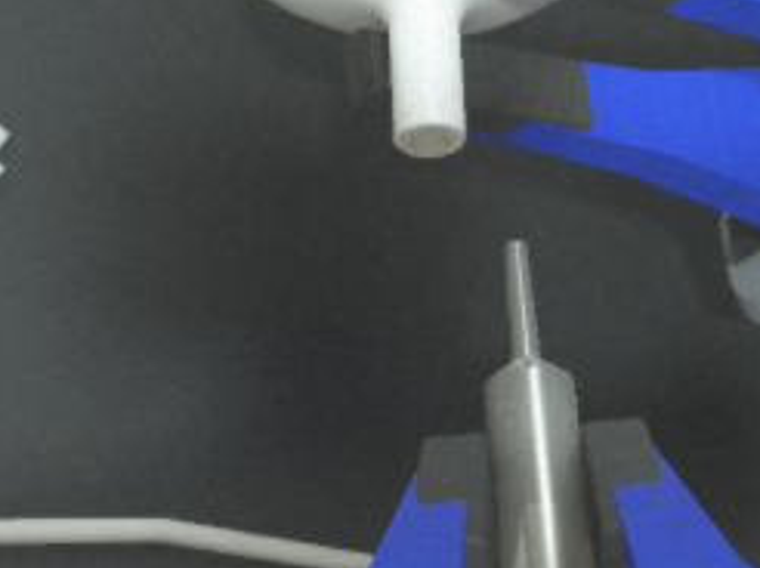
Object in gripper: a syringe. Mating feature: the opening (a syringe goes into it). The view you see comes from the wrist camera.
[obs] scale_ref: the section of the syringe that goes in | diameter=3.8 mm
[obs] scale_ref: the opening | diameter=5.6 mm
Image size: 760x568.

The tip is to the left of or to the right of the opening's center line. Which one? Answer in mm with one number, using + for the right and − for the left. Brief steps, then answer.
Tip at (515, 245), opening at (430, 141)
Gap along the axis ≈ 16.1 mm
Pushed straight in, it lands at (507, 136)
Its miss has a component of 77.8 px to the right
Scale that way ≈ 7.33 px/mm
Offset = 77.8 / 7.33 = 10.6 mm
Answer: 10.6
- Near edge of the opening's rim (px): (429, 131)
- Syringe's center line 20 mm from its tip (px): (528, 384)
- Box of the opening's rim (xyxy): [409, 131, 450, 151]
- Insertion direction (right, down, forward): [-0.06, -0.96, 0.27]
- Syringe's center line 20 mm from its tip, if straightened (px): (525, 387)
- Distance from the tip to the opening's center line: 10.6 mm
